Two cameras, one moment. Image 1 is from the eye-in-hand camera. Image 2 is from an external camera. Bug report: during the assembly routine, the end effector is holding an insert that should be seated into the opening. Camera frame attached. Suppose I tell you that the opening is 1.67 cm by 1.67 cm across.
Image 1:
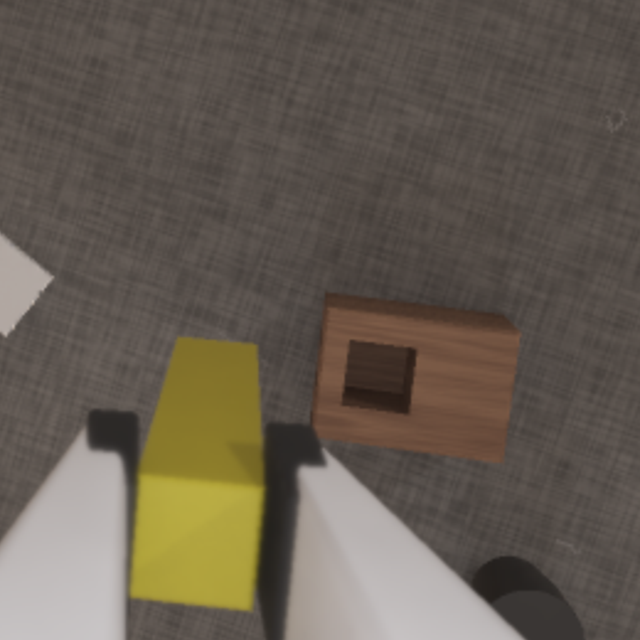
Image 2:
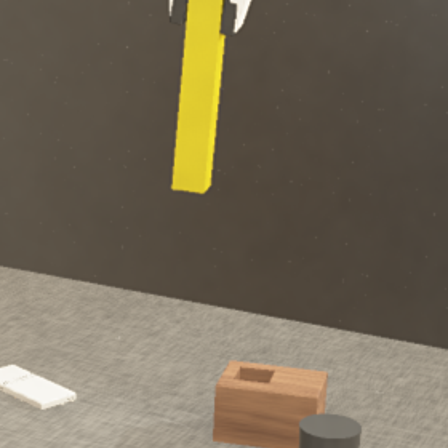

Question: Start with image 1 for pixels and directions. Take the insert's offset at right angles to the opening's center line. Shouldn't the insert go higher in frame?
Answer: No
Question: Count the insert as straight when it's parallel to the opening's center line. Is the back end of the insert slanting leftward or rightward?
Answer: It slants rightward.
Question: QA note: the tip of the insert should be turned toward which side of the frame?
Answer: Right
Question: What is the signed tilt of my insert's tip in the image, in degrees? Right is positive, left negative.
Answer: -3°
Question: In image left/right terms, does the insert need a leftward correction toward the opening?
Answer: No
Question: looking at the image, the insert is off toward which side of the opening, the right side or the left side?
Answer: the left side
